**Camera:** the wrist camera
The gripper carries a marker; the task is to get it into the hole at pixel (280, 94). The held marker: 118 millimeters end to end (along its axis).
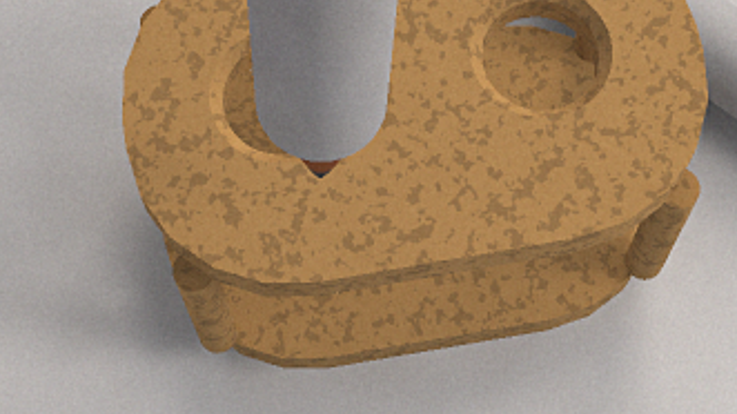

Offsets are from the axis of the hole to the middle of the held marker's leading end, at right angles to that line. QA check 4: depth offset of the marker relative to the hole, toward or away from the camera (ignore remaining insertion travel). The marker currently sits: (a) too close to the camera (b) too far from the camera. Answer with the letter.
a

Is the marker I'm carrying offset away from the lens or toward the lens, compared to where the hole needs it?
It's offset toward the lens.

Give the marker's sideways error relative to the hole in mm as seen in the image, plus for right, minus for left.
+3.3 mm

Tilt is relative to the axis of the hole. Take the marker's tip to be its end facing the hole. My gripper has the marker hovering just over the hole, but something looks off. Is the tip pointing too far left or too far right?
Too far left.

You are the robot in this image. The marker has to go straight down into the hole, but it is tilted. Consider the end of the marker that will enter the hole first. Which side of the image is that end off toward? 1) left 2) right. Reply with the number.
1

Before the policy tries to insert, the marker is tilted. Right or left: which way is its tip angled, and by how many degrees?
Left, 2 degrees
